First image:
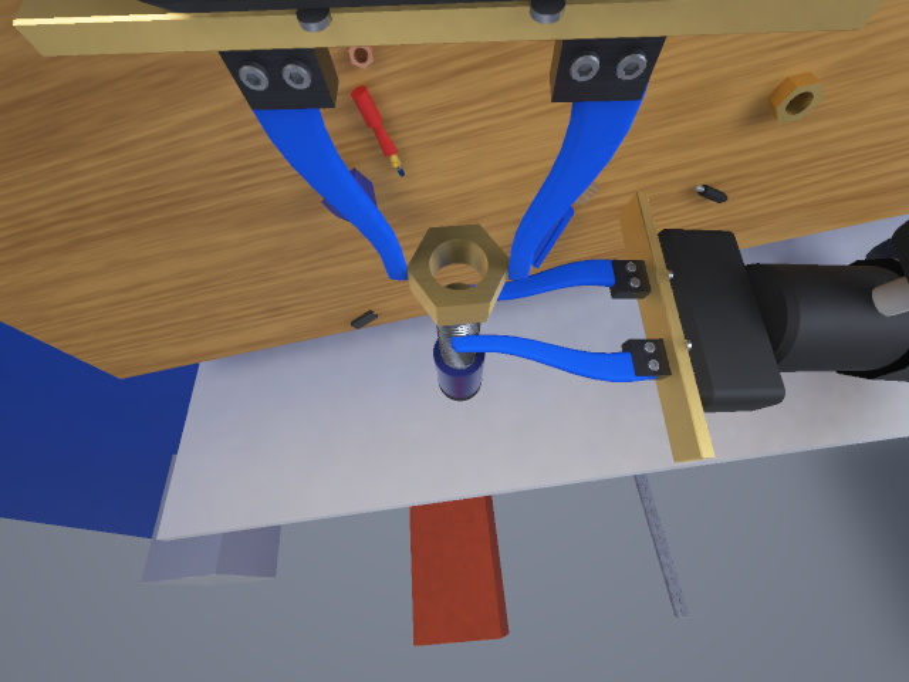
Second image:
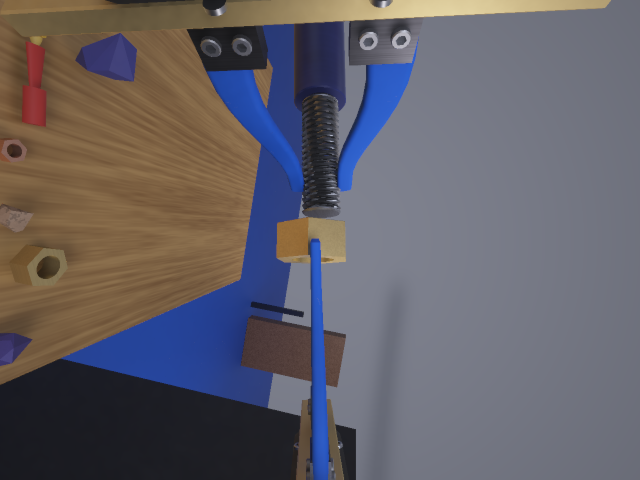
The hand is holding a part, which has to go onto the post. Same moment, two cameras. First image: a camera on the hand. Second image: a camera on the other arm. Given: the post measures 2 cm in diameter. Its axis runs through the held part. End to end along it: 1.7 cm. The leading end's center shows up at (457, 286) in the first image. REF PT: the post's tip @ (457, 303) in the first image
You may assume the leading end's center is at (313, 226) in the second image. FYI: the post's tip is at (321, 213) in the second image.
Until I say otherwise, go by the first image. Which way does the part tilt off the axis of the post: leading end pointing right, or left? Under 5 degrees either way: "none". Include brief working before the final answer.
Leading end at (457, 286)
10 mm back along its center line: (458, 273)
If it were straight, that would be at (457, 274)
The difference has a component of 0.8 px right
At about 2.72 px/mm, that's 0.8 / 2.72 = 0.3 mm
Its back end leans asin(0.3 / 10) = 2° that way, so its leading end points left
So: none
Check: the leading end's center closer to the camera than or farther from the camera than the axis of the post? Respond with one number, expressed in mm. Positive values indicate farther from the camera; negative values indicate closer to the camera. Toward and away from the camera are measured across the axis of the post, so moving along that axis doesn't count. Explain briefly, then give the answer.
The first image: leading end at (457, 286), post at (457, 303)
The second image: leading end at (313, 226), post at (321, 213)
Let g be the gap along the axis, d the offset away from the first image's camera, and s the offset to the right in the first image
s ≈ 0.4 mm
In the first image it looks 6.5 mm out along the axis: 0.42 g + 0.91 d = 6.5
In the second image it looks 6.0 mm out along the axis: 0.97 g - 0.24 s = 6.0
Solving: g = 6.3 mm, d = 4.2 mm
So: 4.2
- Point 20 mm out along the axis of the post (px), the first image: (456, 279)
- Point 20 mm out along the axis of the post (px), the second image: (322, 253)
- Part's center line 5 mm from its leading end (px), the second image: (312, 235)
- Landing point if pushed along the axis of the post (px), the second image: (312, 213)
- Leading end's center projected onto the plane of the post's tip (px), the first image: (458, 293)
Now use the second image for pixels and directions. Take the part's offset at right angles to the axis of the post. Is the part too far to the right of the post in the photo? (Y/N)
N
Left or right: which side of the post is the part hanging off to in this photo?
left
